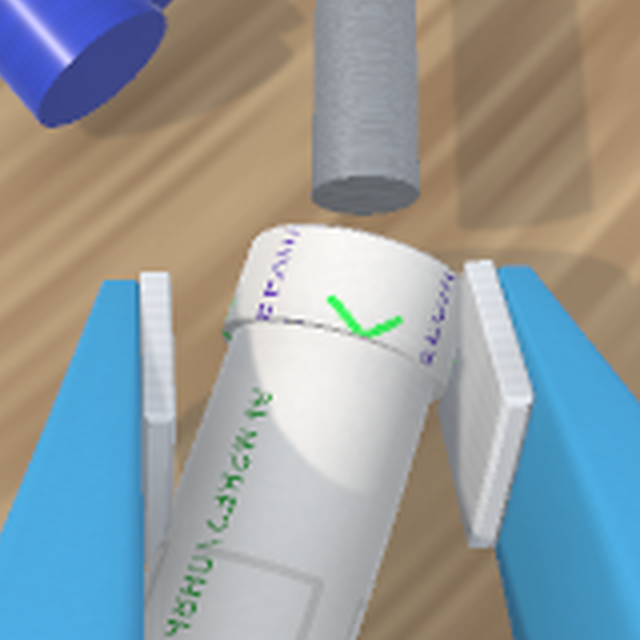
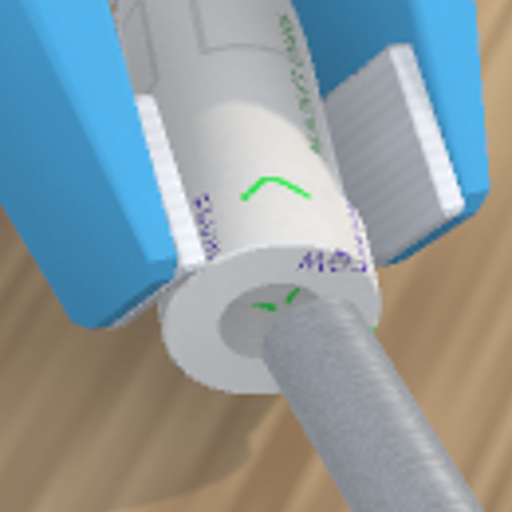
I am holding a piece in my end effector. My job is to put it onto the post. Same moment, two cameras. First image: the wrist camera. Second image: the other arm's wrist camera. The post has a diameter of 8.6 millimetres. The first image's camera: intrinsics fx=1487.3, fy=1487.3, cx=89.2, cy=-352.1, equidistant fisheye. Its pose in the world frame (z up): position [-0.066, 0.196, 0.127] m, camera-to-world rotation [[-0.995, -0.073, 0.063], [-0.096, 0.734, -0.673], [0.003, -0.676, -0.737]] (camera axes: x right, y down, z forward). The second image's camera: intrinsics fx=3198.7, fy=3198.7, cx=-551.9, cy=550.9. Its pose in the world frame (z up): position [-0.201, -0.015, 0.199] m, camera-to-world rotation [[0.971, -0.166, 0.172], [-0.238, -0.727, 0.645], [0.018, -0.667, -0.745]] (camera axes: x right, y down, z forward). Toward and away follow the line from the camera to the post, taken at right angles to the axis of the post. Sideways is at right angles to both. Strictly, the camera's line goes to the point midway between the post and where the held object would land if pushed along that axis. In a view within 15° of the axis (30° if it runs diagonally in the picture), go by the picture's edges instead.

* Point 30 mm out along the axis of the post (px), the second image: (171, 103)
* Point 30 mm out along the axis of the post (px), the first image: (355, 567)
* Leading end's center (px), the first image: (361, 272)
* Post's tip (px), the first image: (365, 196)
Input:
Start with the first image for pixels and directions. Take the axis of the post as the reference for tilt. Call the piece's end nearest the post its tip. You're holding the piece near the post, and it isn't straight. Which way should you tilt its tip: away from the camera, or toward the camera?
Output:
toward
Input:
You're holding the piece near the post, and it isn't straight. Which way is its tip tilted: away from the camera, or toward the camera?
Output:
away
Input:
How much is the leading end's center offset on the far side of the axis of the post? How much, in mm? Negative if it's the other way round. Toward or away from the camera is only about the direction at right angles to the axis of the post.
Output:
3.4
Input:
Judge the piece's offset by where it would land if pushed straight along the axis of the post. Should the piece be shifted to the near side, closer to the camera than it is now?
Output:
Yes
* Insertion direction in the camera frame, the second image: [0.24, 0.73, -0.64]
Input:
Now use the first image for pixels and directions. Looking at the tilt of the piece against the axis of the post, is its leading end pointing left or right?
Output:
Right
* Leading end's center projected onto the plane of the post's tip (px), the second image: (298, 365)
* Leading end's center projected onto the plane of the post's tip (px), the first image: (362, 211)
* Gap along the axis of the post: 5.4 mm
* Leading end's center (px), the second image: (272, 321)
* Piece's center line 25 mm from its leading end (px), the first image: (265, 564)
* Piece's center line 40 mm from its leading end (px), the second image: (207, 20)
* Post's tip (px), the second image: (310, 335)
